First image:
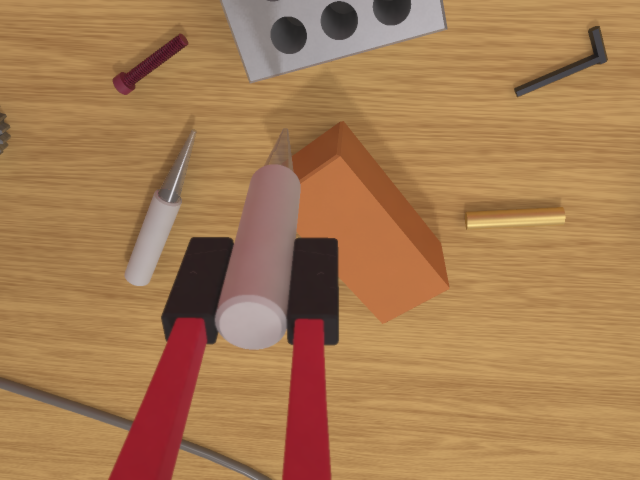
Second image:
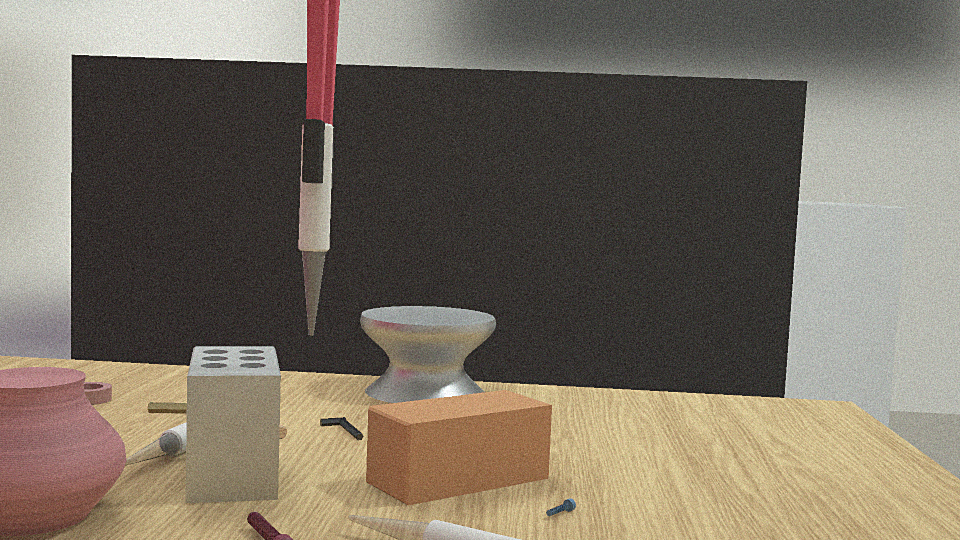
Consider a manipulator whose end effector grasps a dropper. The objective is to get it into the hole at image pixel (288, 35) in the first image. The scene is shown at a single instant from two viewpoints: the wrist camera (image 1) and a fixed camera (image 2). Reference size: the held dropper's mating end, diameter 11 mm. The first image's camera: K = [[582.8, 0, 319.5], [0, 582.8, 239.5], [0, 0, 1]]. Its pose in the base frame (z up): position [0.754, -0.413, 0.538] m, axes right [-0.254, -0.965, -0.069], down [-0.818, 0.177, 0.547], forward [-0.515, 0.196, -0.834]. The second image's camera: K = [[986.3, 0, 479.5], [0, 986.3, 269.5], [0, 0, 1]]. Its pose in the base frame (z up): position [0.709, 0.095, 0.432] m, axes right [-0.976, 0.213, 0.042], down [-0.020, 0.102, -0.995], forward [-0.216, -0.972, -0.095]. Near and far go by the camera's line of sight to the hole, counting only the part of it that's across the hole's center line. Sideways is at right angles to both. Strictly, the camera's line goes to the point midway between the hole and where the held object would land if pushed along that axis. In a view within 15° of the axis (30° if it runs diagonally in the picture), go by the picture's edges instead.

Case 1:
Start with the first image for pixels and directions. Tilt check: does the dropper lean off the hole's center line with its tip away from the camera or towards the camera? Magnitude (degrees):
1 degree away
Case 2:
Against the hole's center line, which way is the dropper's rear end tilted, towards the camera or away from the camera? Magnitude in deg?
1 degree towards
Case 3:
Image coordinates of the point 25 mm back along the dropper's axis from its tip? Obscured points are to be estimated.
(279, 163)
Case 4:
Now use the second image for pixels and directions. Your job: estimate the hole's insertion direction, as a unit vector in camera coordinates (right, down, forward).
[-0.04, 0.99, 0.10]
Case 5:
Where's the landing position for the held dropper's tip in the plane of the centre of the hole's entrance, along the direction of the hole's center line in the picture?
(310, 368)
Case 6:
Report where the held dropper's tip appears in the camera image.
(311, 335)
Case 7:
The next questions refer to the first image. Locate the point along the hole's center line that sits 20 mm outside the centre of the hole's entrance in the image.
(281, 52)
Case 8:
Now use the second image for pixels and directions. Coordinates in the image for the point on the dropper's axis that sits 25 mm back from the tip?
(312, 282)
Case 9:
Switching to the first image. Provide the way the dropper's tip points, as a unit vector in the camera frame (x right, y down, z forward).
[0.02, -0.54, 0.84]
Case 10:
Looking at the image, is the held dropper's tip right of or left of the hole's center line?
right
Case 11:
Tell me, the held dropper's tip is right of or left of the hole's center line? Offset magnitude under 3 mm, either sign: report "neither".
right
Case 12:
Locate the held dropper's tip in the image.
(285, 131)
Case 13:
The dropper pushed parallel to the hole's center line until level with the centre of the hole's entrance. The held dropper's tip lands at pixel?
(290, 113)
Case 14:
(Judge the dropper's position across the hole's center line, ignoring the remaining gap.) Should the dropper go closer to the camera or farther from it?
Closer
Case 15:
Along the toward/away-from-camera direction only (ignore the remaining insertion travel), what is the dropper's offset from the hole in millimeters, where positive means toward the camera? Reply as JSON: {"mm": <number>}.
{"mm": -25.7}
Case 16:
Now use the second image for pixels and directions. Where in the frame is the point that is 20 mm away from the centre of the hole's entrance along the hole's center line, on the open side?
(253, 323)
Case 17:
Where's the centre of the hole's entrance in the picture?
(252, 365)
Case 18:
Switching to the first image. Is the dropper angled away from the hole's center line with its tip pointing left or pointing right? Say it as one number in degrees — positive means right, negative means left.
-3
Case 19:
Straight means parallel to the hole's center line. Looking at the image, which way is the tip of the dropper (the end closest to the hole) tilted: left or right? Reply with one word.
left
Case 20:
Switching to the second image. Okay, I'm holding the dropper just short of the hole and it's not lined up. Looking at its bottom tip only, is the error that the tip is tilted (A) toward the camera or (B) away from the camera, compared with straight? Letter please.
A
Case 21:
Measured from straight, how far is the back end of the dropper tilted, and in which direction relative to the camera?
3°, away from the camera
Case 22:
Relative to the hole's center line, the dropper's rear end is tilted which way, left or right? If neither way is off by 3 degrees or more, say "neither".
neither
